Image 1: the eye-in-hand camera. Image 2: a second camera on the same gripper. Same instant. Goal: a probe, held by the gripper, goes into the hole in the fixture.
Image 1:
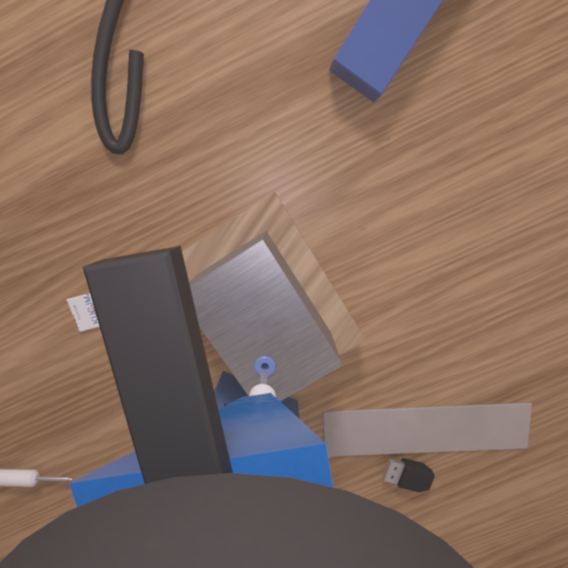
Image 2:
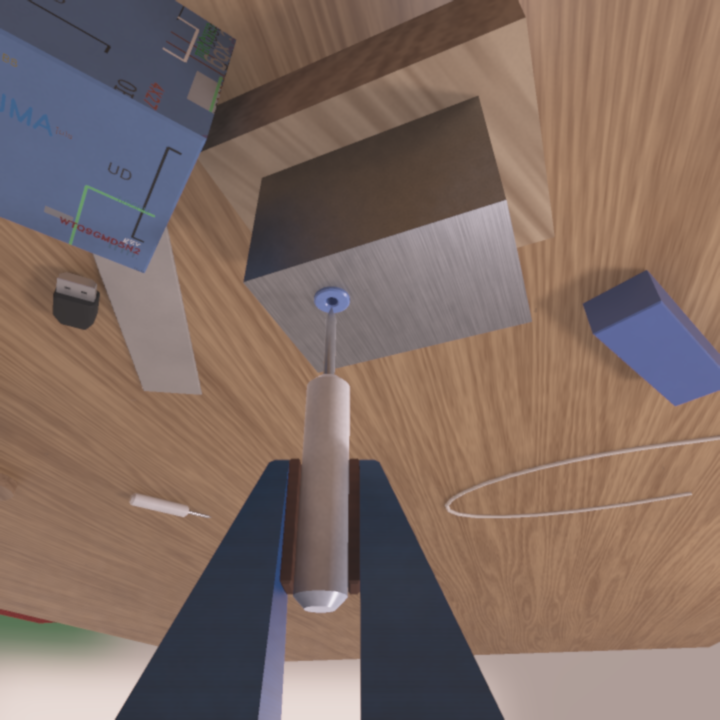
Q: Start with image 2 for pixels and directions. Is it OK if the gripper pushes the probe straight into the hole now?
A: Yes. It's lined up and straight, so slide it straight in.
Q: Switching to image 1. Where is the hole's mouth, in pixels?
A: (264, 367)
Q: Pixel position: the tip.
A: (264, 368)
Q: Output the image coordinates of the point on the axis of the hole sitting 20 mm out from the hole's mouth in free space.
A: (262, 389)
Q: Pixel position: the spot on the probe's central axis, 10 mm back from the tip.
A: (263, 379)
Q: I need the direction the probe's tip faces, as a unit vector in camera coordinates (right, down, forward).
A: [-0.01, -0.22, 0.98]
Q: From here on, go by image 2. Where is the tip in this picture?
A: (331, 307)
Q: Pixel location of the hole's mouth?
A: (331, 302)
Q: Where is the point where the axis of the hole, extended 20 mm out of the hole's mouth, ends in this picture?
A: (329, 368)
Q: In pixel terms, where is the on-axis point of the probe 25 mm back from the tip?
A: (328, 394)
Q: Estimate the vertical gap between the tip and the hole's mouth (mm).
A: 1.8
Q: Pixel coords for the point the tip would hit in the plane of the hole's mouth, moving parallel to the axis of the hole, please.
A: (331, 302)
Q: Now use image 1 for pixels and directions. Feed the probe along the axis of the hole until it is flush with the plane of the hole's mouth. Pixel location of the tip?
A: (264, 367)
